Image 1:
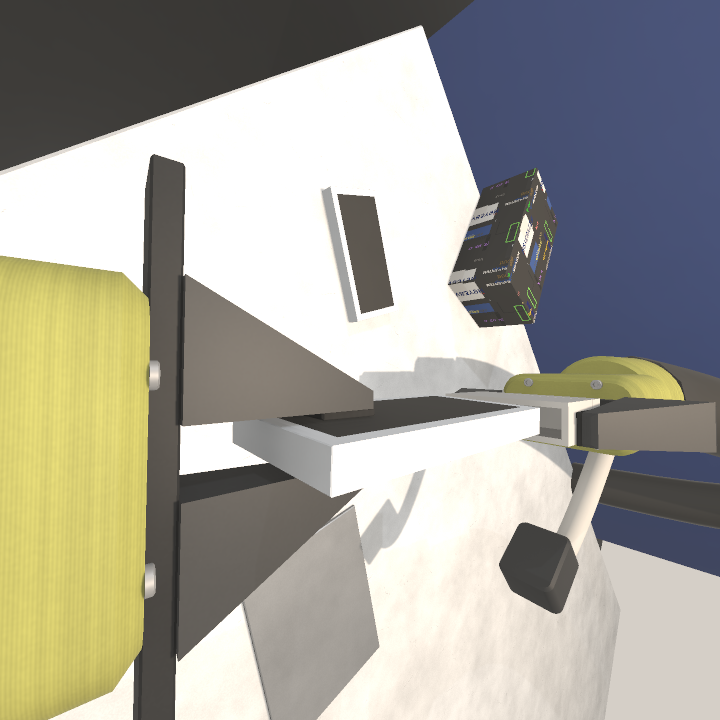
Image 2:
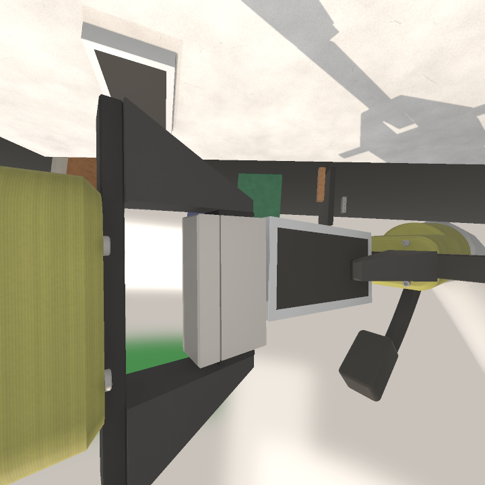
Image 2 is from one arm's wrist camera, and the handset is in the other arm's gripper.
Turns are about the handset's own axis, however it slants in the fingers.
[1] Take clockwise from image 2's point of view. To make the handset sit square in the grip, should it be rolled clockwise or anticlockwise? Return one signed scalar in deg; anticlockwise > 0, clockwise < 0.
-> -3

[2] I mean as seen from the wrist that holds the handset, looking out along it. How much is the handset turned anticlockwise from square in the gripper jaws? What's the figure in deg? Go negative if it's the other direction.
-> -3

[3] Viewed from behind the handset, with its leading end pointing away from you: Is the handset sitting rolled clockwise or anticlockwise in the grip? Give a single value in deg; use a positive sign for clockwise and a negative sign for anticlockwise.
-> 3
